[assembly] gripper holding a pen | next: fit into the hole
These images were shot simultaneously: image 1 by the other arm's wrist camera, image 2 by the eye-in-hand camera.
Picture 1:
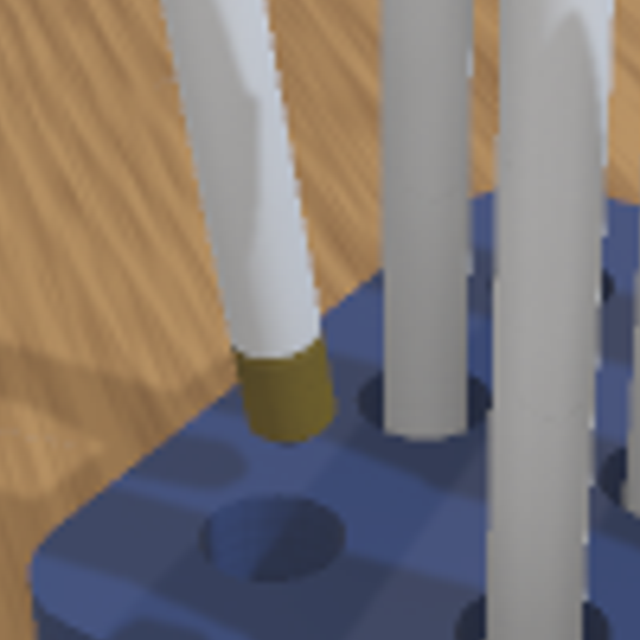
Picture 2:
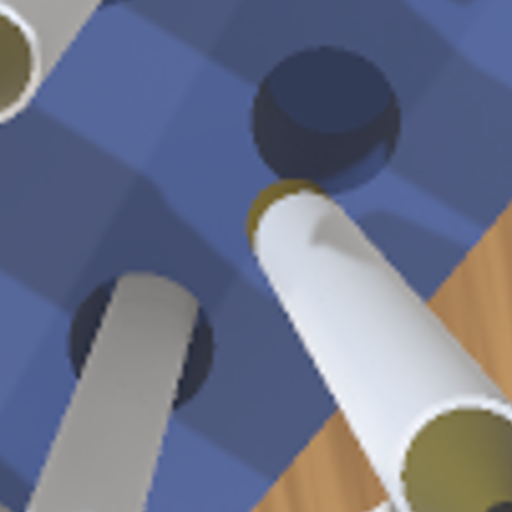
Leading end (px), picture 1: x=293, y=422
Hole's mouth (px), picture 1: x=272, y=537
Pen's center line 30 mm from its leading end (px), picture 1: x=238, y=135
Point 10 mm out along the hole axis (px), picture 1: x=269, y=441
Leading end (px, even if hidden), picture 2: x=292, y=224
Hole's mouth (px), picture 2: x=325, y=121
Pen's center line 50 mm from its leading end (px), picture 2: x=368, y=332
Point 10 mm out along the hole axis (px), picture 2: x=322, y=145
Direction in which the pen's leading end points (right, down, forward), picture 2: [-0.06, -0.05, 1.00]
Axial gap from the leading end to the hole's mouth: 6.9 mm
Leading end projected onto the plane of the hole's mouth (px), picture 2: x=295, y=205
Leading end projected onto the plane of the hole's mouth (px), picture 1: x=294, y=486

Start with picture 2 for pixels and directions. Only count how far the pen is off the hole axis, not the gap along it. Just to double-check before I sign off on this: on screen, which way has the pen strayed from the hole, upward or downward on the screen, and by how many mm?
Downward, 7.3 mm

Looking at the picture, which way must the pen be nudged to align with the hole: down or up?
Up

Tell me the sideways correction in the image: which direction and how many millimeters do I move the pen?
Right, 2.6 mm

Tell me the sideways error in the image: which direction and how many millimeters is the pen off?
Left, 2.6 mm

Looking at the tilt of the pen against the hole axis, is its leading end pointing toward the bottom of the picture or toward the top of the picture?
Down

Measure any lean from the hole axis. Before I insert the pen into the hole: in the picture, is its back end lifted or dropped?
Lifted

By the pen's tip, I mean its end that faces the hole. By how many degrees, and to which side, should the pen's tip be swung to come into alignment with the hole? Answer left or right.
8 degrees, right

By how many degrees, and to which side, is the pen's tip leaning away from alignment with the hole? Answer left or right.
8 degrees, left
